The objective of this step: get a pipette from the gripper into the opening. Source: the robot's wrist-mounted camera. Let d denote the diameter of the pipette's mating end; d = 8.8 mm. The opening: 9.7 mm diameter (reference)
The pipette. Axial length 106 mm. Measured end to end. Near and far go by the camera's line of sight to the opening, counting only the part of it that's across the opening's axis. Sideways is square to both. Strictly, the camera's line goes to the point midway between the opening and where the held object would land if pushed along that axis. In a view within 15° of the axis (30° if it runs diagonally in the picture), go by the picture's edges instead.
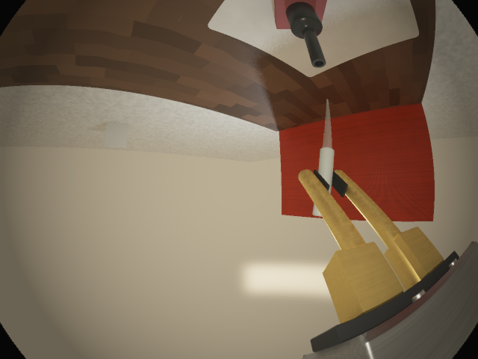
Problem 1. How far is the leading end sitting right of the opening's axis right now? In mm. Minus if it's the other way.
-0.5
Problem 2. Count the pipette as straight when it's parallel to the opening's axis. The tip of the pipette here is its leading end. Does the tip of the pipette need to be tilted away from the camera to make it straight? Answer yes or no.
no
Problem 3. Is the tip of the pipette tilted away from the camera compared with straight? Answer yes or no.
yes
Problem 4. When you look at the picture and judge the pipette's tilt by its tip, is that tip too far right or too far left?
The tip is too far right.
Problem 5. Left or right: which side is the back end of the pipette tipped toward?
Left
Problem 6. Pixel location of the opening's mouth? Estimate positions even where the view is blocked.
(319,63)
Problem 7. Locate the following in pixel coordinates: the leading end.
(327,99)
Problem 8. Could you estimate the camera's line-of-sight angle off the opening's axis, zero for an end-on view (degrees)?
51.8°
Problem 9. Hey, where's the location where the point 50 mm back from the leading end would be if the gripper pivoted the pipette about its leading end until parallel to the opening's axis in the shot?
(335,150)
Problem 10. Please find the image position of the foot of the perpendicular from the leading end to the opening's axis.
(328,99)
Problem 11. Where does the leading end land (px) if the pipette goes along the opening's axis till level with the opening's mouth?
(318,63)
